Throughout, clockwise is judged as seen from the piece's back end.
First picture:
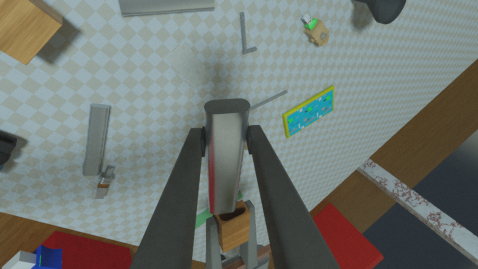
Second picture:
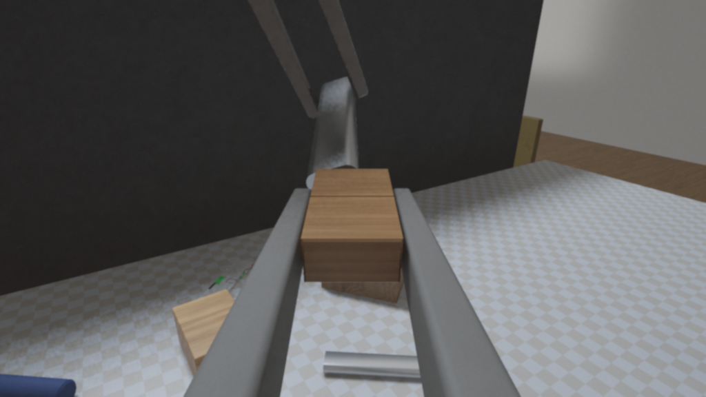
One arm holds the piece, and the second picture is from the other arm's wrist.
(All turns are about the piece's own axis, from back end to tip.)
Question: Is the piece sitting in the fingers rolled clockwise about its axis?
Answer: no
